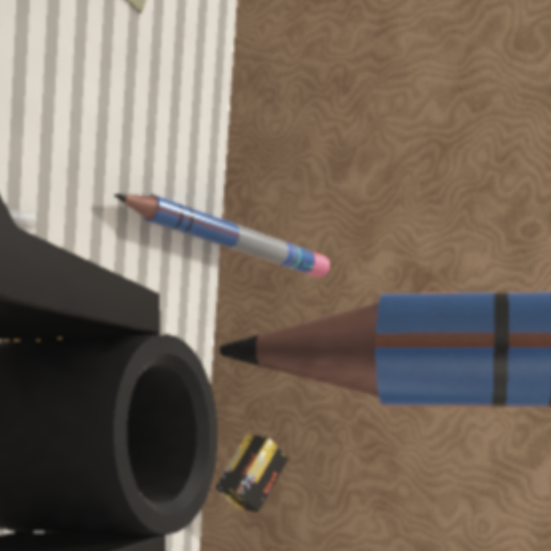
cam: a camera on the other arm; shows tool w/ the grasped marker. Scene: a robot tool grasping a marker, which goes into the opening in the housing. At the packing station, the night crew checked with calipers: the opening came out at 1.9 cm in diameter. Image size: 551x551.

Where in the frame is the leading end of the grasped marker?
x=221, y=350

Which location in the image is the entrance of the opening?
x=172, y=434

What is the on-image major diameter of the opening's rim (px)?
140 px

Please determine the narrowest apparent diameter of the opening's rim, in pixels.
72 px

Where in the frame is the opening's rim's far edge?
x=205, y=430

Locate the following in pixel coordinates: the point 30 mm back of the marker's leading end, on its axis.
x=471, y=350

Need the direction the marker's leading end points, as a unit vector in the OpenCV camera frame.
[-0.99, -0.02, 0.14]

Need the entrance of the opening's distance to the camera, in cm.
10.5 cm

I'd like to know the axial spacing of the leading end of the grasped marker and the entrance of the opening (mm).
11.5 mm

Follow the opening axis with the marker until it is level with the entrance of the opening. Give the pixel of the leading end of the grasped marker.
x=137, y=353

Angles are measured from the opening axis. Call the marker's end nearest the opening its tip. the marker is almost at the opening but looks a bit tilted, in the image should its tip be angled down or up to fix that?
its tip should be angled down.

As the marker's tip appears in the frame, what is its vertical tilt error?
Tip tilted up

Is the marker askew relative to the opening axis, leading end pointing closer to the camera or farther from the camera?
Closer

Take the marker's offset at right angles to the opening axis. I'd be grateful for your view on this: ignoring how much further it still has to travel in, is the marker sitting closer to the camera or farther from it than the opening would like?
closer

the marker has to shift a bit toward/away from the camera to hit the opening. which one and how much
away, 7.7 mm
